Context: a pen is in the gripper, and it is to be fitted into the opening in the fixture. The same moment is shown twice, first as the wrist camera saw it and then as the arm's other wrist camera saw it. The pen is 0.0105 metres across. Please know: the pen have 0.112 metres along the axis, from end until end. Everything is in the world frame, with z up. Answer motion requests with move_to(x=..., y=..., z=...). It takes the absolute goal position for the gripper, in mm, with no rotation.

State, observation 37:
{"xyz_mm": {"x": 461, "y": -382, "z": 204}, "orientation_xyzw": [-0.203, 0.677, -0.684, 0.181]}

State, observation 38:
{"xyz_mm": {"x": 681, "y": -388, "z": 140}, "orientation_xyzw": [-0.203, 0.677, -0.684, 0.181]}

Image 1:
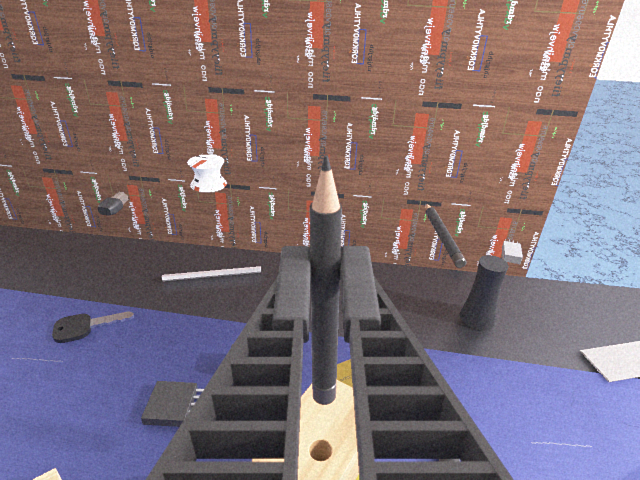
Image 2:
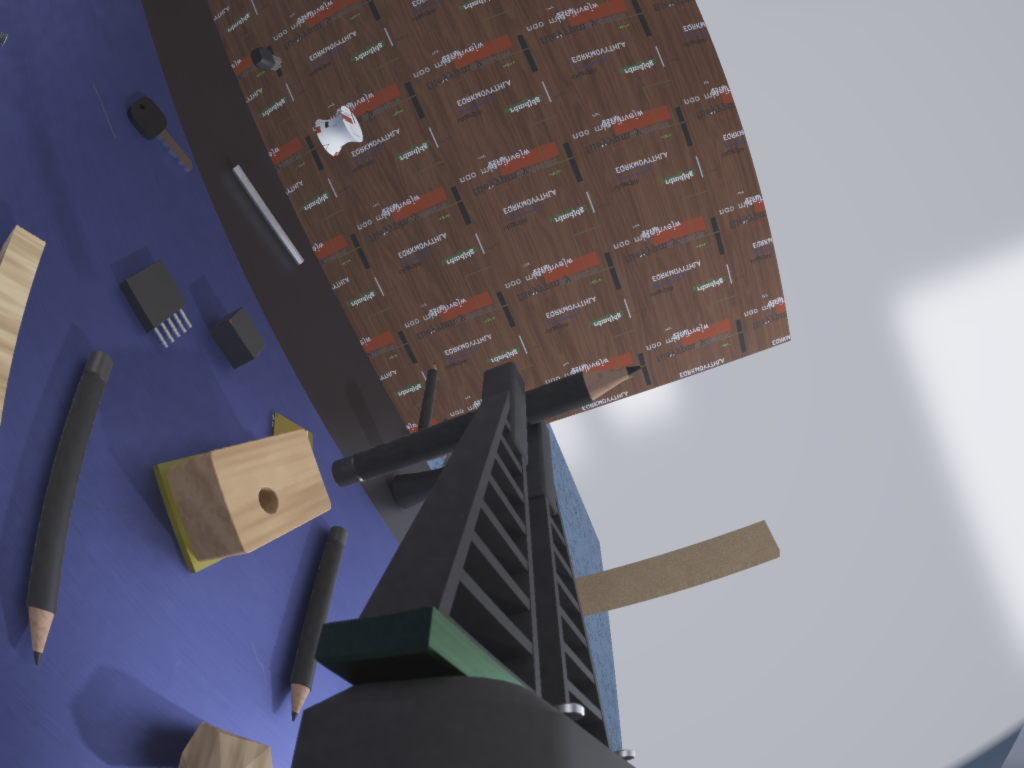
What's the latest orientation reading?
[-0.203, 0.677, -0.684, 0.181]
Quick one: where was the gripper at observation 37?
{"x": 461, "y": -382, "z": 204}
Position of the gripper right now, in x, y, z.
{"x": 681, "y": -388, "z": 140}
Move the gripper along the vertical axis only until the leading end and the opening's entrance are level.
move_to(x=681, y=-388, z=105)
